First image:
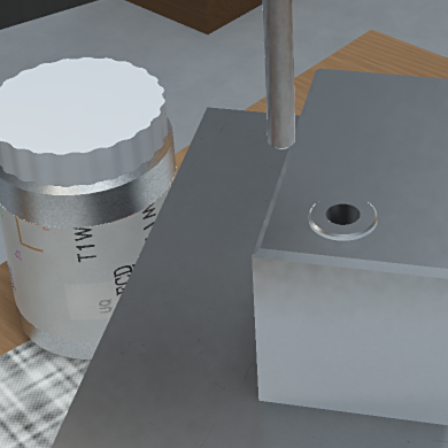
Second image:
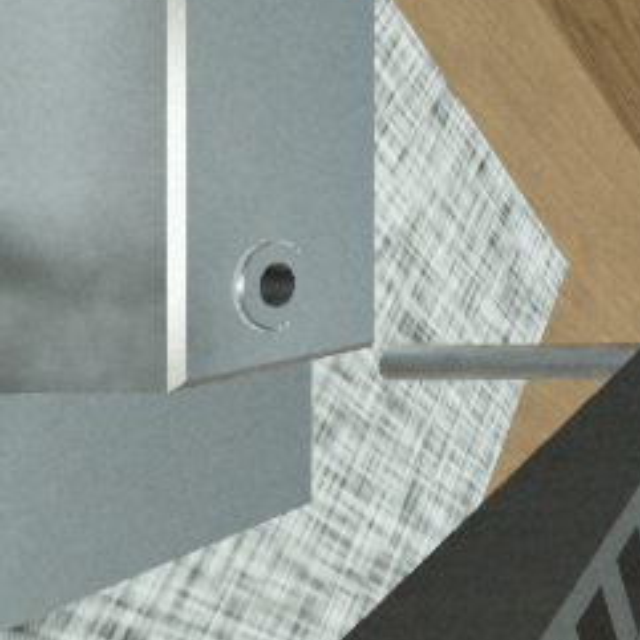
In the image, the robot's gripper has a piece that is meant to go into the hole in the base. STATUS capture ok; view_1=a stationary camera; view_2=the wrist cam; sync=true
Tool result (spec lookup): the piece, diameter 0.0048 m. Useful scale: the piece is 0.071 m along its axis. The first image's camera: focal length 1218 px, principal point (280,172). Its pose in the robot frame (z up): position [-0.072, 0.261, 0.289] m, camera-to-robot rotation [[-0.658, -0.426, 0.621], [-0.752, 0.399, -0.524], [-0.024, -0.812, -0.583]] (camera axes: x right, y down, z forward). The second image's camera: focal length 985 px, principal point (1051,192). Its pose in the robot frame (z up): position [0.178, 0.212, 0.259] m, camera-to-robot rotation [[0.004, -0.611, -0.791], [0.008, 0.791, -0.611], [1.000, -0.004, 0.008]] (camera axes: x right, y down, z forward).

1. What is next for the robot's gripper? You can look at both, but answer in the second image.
Move the piece 10.7 mm up in the image and 8.0 mm away from the camera. Then slide it straight in.
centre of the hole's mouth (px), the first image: (342,214)
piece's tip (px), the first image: (281,143)
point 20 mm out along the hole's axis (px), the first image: (343,125)
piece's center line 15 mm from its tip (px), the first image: (279,68)
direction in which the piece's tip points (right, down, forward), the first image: [0.02, 0.81, 0.58]
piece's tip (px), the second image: (385,362)
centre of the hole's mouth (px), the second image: (277,284)
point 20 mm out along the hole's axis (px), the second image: (419,284)
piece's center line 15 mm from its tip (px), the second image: (498,361)
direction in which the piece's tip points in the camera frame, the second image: [-1.00, 0.00, -0.01]
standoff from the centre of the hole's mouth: 21.4 mm
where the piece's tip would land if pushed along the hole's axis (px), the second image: (223,363)
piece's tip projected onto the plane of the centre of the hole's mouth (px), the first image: (284,240)
